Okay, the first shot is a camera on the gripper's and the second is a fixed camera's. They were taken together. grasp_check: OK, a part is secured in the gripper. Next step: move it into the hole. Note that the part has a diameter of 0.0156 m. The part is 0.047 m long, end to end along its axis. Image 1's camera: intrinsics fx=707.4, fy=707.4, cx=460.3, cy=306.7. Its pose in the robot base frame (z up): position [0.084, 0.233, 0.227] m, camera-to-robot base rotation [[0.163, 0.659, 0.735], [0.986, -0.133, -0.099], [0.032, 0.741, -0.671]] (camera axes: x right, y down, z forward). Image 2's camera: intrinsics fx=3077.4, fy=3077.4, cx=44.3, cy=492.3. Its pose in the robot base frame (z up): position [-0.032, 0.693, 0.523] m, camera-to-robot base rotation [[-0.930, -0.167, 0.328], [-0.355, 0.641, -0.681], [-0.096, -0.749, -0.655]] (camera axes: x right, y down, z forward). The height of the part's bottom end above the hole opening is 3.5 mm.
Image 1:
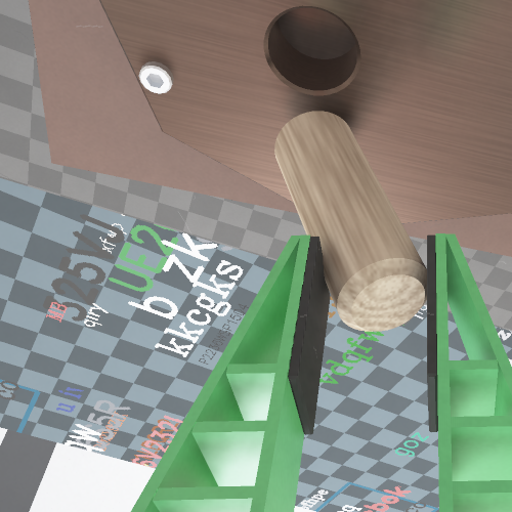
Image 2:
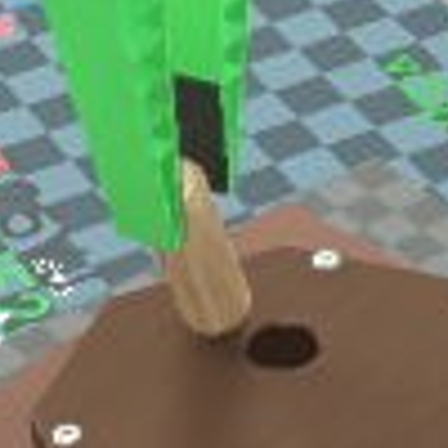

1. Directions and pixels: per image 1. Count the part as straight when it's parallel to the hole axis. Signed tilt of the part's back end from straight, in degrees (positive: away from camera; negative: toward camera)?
-7°

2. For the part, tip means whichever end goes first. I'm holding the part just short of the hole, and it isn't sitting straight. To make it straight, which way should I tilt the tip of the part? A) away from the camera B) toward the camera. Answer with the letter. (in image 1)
B

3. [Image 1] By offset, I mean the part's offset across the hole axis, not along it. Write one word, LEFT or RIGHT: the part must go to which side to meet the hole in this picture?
LEFT

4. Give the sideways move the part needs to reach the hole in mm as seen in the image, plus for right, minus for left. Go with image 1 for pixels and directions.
-3.2 mm

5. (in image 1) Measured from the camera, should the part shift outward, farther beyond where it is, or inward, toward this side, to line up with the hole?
Inward

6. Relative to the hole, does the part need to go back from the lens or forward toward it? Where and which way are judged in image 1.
Forward toward the lens, 16.7 mm.

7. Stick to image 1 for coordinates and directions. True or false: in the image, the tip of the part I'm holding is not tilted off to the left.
False

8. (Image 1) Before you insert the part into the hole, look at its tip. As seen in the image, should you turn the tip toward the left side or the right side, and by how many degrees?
The right side, 20 degrees
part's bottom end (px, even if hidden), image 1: (312, 141)
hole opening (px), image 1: (312, 53)
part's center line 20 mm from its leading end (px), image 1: (340, 201)
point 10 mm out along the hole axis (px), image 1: (306, 81)
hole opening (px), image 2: (282, 345)
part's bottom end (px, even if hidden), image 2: (217, 307)
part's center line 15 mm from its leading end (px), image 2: (202, 270)
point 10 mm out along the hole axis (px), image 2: (280, 308)
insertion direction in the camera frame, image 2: [0.10, 0.75, 0.66]
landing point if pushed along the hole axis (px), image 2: (218, 320)
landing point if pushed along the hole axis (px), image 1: (314, 131)
